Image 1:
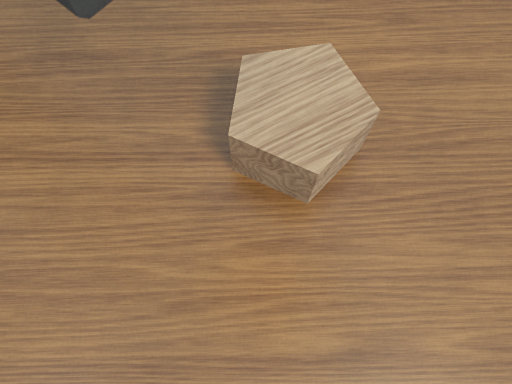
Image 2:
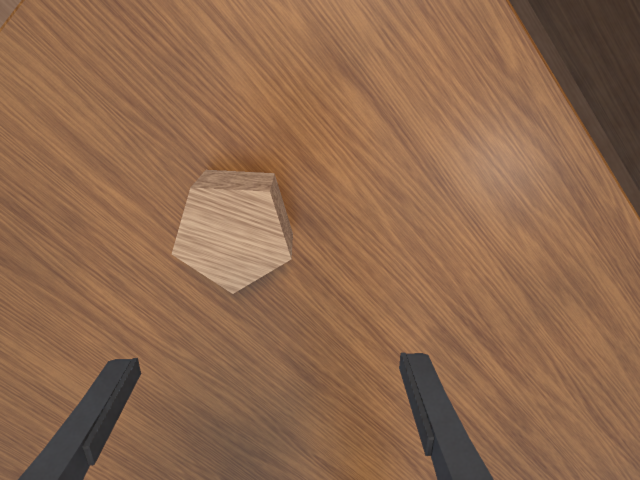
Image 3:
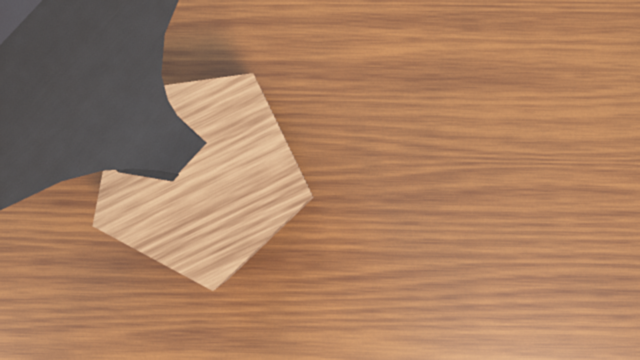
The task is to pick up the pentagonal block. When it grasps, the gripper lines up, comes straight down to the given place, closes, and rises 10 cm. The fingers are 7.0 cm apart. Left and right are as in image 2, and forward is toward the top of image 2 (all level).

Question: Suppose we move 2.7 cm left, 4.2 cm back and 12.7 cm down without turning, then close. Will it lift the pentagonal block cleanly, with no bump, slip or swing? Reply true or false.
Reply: false

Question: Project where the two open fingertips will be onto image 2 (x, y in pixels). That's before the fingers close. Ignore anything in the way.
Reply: (182, 276) and (303, 274)

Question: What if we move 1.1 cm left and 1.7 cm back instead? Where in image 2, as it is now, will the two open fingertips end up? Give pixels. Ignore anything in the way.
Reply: (111, 412) and (357, 406)

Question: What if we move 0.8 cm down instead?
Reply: (150, 346) and (393, 341)

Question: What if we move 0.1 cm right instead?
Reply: (142, 365) and (401, 359)

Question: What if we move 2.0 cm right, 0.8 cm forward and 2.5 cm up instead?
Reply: (188, 414) and (521, 406)
